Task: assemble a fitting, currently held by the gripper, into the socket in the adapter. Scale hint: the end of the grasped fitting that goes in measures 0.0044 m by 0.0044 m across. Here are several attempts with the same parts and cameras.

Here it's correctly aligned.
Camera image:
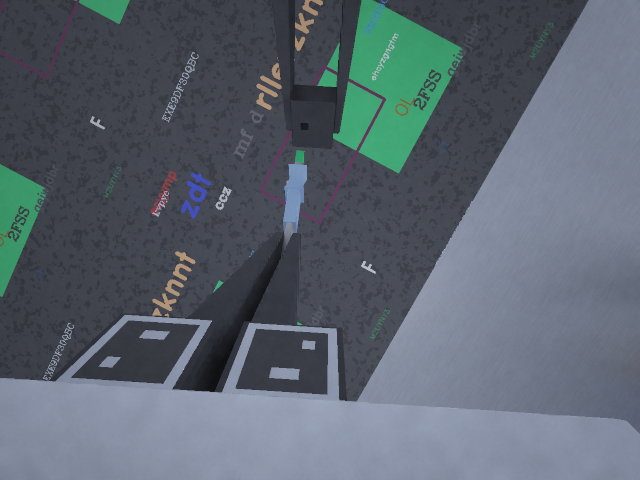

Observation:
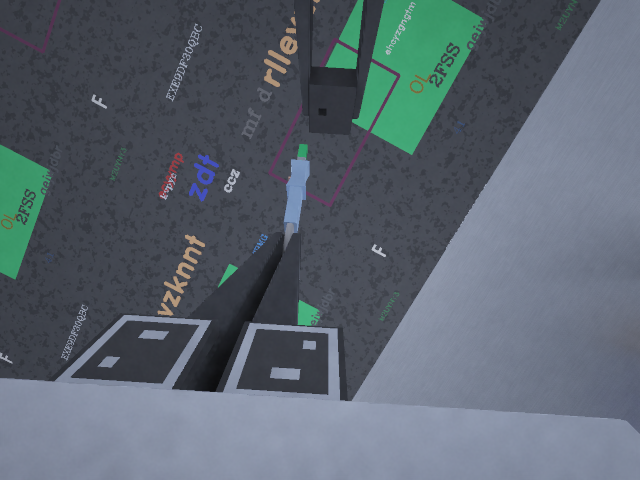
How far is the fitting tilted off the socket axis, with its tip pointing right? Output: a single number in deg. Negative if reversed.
+2
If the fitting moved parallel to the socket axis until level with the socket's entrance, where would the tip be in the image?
(307, 116)

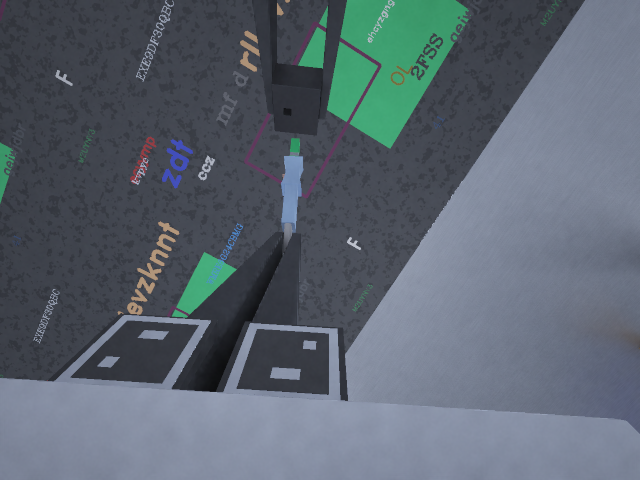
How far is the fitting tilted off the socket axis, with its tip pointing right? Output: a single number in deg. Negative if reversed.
-2
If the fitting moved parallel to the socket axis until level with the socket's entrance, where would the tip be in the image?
(299, 113)

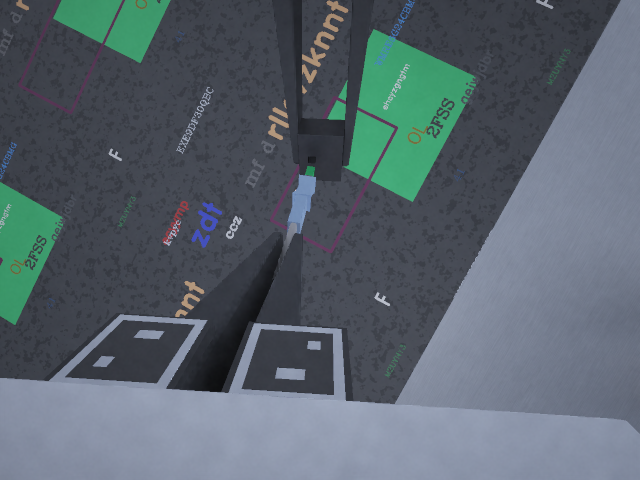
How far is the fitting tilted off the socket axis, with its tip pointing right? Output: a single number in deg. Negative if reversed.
+4
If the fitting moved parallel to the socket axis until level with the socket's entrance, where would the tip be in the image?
(312, 164)

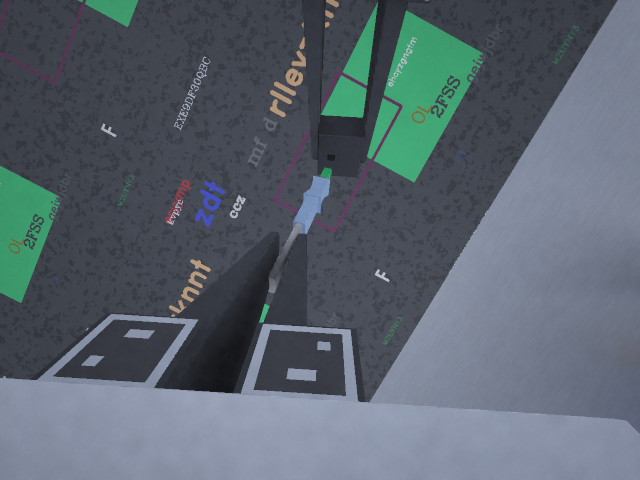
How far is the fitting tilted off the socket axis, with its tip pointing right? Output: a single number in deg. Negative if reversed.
+13
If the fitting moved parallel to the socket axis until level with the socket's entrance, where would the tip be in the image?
(328, 157)

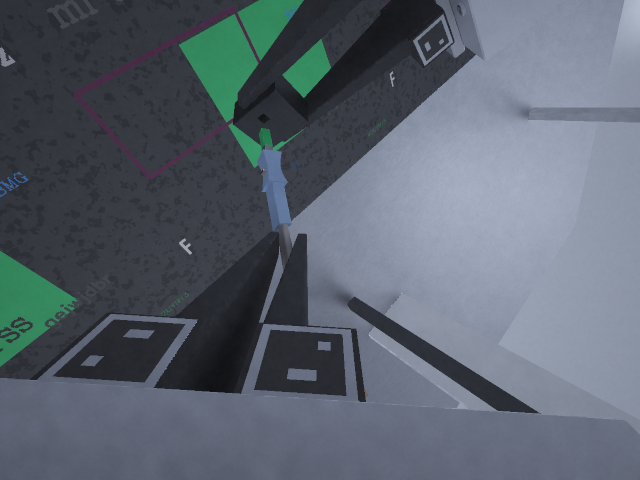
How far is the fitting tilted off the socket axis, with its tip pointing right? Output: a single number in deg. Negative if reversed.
-10
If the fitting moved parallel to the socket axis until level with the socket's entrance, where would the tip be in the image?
(264, 115)

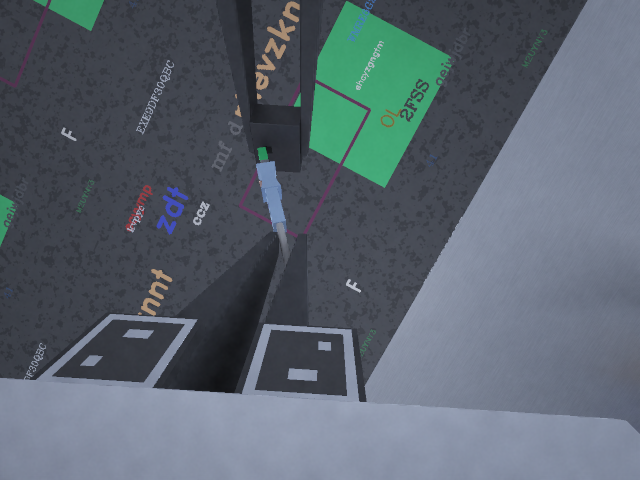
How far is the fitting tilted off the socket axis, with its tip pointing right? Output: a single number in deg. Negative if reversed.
-18
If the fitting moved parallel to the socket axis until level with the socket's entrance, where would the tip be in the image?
(262, 147)

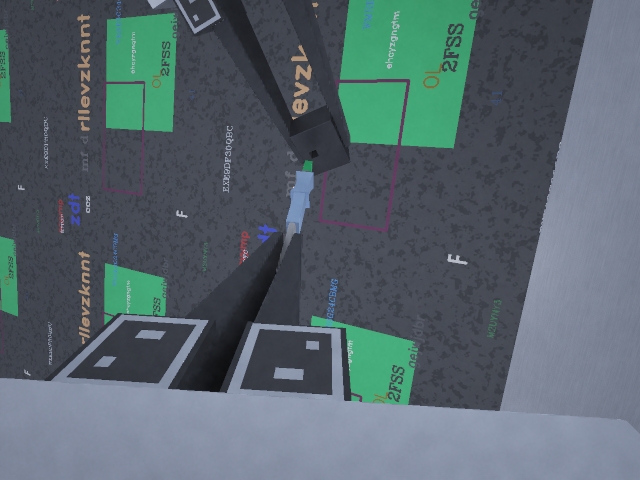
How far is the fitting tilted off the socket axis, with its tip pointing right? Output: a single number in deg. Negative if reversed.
+8
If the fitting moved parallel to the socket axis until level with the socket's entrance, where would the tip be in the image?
(309, 152)
